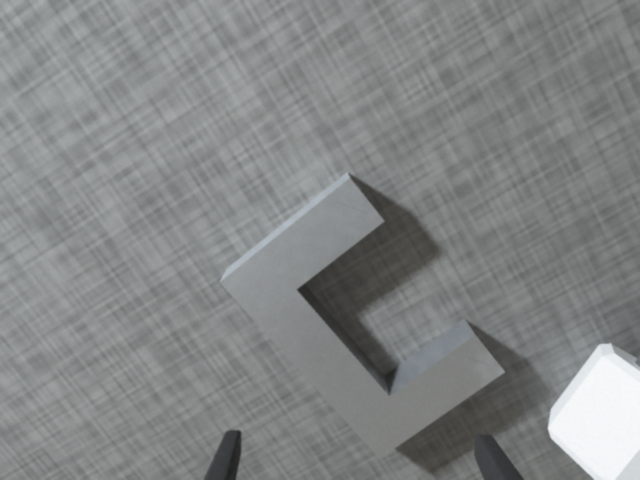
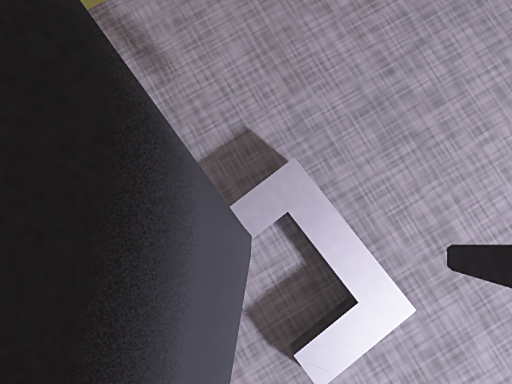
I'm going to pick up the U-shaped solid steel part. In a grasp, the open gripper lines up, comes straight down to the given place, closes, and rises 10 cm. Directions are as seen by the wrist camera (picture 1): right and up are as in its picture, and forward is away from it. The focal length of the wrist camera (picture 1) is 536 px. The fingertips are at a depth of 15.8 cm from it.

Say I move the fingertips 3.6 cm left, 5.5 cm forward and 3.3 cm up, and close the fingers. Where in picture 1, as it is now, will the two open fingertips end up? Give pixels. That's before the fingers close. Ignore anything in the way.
(172, 305) and (345, 308)

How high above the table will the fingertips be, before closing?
0.7 cm

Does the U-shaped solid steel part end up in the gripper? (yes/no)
no

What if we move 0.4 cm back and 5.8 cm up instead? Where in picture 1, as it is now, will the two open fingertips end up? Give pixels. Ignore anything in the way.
(239, 244) and (478, 250)

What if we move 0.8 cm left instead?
(214, 440) and (448, 444)
